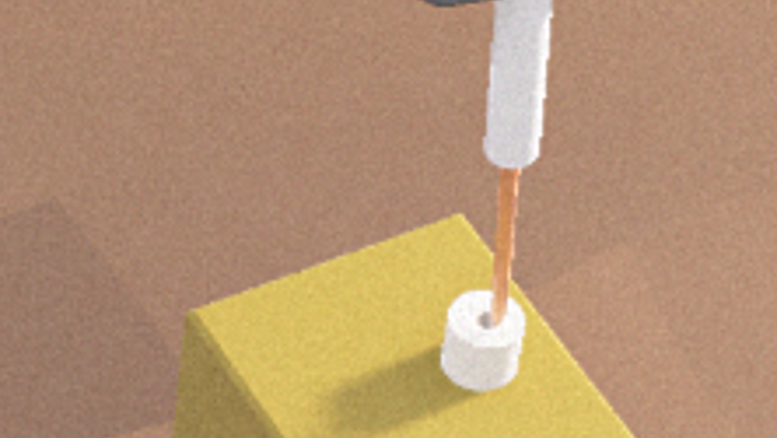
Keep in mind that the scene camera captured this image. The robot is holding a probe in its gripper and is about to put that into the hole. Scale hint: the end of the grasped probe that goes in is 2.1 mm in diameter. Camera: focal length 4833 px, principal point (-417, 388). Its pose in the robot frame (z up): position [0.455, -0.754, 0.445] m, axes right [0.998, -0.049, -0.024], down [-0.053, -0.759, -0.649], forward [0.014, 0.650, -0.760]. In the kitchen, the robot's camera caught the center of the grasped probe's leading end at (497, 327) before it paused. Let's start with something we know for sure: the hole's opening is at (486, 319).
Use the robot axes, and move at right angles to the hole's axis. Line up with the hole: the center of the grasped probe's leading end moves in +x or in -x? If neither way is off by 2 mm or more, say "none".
none

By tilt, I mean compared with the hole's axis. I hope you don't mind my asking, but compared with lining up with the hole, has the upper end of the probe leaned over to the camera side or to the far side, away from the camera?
Camera side

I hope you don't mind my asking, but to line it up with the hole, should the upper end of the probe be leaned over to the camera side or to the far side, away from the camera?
Far side

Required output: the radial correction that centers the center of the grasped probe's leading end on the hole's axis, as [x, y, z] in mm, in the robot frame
[-1.0, 1.6, 0.0]

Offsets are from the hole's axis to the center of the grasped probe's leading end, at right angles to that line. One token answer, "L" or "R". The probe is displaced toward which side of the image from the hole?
R

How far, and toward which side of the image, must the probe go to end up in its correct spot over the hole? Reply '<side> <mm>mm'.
left 1.4mm

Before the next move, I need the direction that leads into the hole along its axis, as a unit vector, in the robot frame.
[0.00, 0.00, -1.00]

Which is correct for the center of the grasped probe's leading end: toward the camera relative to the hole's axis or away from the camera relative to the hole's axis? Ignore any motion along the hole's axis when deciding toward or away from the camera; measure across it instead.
Toward

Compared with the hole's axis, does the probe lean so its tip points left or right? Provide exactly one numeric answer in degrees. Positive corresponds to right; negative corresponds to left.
3

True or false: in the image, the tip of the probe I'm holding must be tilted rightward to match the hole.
False
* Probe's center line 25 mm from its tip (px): (507, 198)
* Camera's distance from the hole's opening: 59.3 cm
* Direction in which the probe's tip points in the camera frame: [0.10, 0.59, 0.80]
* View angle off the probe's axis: 37 degrees

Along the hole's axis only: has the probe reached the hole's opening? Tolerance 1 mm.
Yes
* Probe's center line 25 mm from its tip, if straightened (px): (522, 185)
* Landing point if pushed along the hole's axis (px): (497, 328)
